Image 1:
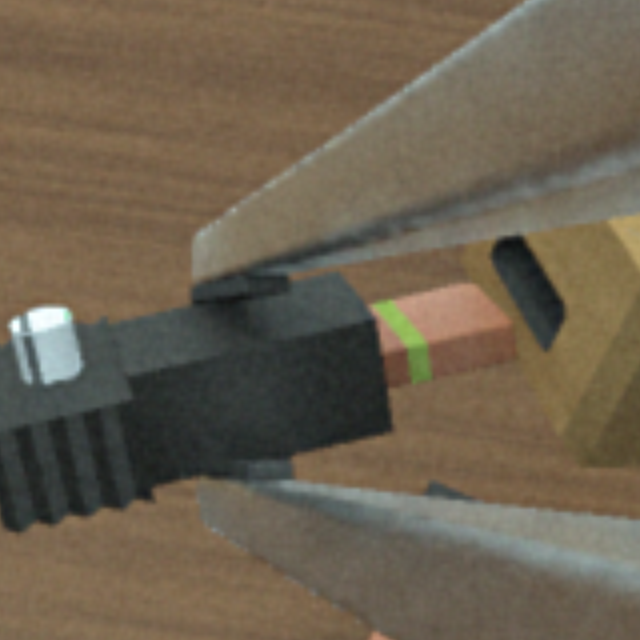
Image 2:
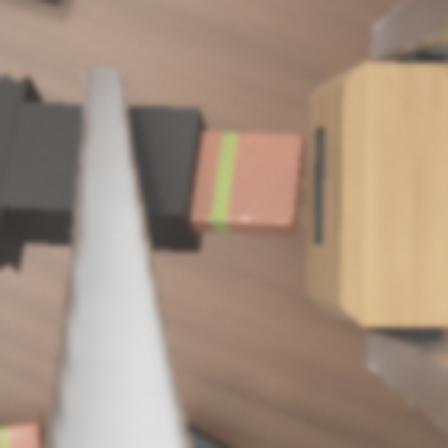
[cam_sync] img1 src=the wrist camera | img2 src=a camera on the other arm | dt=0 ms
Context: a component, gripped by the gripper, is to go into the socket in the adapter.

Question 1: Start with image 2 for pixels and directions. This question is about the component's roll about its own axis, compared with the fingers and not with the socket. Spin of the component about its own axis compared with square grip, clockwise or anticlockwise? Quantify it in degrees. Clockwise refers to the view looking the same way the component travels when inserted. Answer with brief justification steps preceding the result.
Across its tip, its midline runs from [294, 229] to [303, 143]
Square in the fingers, that would run from [292, 218] to [304, 154]
So it's rolled about 22° clockwise
=> Clockwise, 22°

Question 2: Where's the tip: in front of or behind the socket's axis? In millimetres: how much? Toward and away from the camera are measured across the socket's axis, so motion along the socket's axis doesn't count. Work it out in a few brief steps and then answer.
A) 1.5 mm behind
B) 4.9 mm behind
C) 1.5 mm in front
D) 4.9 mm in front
Image 2: tip at [298, 185], socket at [318, 185]
Image 1: tip at [494, 319], socket at [526, 283]
Let g be the gap along the axis, d the offset away from image 2's camera, and s the offset downward in image 2
s ≈ 0.0 mm
In image 2 it looks 2.6 mm out along the axis: 0.98 g + 0.21 d = 2.6
In image 1 it looks 3.6 mm across the axis (down is positive): 0.73 d + 0.68 s = 3.6
Solving: g = 1.6 mm, d = 4.9 mm
=> B

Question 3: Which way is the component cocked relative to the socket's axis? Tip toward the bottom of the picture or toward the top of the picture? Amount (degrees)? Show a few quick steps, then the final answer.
Tip at [298, 185]
30 mm back along its center line: [79, 176]
If it were straight, that would be at [68, 182]
The difference has a component of 5.9 px toward the top of the picture
At about 7.59 px/mm, that's 5.9 / 7.59 = 0.8 mm
Its back end leans asin(0.8 / 30) = 2° that way, so its tip points toward the bottom of the picture
=> Down, 2°

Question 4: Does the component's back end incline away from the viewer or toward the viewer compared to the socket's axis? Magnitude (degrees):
Away, 18°

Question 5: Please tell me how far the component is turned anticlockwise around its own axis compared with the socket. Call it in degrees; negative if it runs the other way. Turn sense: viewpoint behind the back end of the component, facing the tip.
+25
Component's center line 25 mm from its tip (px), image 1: [252, 375]
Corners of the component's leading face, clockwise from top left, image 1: [472, 282], [513, 321], [517, 358], [476, 317]
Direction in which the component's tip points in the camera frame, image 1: [0.97, -0.23, -0.05]
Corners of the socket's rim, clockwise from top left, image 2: [314, 128], [324, 125], [323, 245], [313, 244]
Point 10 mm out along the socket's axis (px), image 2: [241, 184]
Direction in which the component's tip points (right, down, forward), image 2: [0.98, 0.05, -0.18]
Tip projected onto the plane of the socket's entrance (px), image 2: [311, 185]
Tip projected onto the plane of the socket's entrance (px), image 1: [509, 319]

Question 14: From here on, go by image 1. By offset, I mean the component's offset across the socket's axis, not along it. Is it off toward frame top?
No
